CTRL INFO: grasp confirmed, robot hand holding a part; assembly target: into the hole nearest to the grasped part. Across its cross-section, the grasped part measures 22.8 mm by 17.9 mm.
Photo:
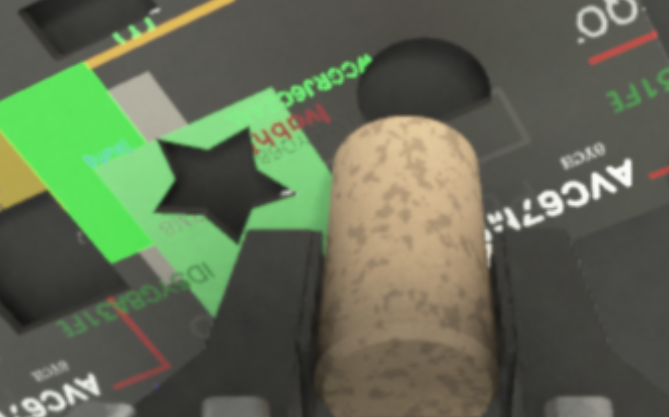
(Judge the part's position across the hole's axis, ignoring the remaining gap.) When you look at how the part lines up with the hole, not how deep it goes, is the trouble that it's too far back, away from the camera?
Yes
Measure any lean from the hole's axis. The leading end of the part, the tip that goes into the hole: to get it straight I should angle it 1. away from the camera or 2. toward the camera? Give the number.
1
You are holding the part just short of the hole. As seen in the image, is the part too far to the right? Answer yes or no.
No
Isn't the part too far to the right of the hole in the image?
No
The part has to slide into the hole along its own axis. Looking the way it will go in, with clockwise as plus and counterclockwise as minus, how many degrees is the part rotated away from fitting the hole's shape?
+28°
